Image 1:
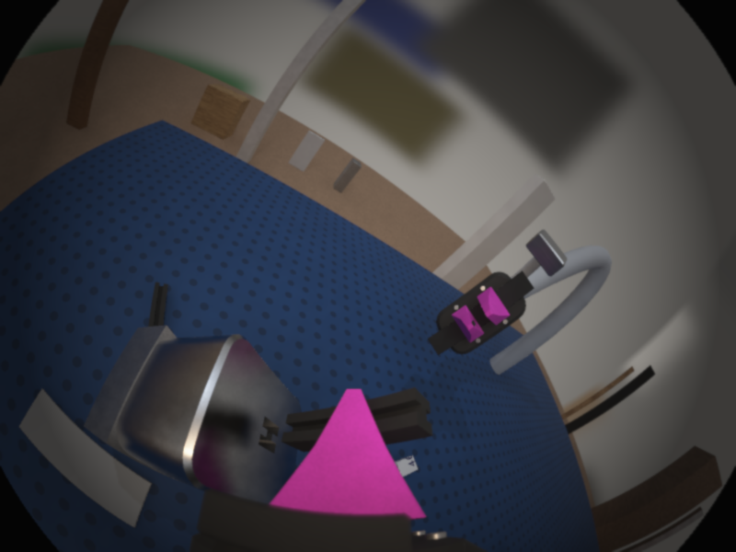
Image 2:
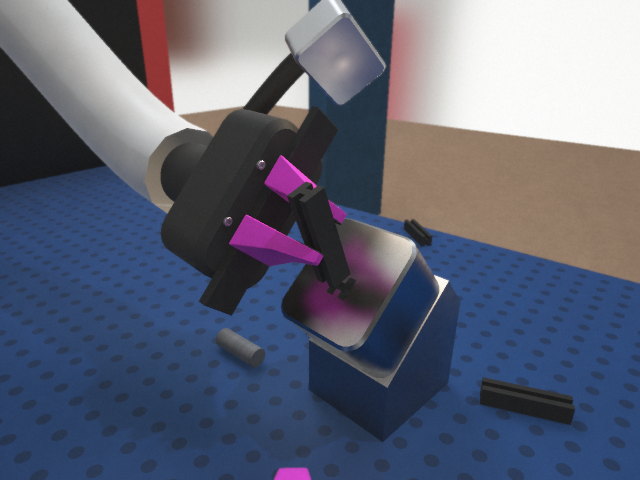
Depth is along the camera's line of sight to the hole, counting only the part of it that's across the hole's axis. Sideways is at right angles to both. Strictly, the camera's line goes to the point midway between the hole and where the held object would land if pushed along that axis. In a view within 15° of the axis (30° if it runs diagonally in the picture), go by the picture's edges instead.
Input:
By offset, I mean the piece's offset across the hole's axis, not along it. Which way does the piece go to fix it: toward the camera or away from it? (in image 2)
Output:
Away from the camera, 2 mm.

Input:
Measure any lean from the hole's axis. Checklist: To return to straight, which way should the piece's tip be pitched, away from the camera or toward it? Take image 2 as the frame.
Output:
The tip should be pitched 6.9° away from the camera.

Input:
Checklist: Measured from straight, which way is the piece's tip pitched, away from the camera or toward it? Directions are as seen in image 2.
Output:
The tip is pitched 6.9° toward the camera.

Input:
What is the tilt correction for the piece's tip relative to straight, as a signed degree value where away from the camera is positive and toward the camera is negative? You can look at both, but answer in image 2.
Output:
+6.9°

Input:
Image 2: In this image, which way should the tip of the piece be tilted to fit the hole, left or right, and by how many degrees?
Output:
Right, 18.6 degrees

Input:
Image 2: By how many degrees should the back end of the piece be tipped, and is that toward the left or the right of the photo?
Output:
18.6°, toward the left.
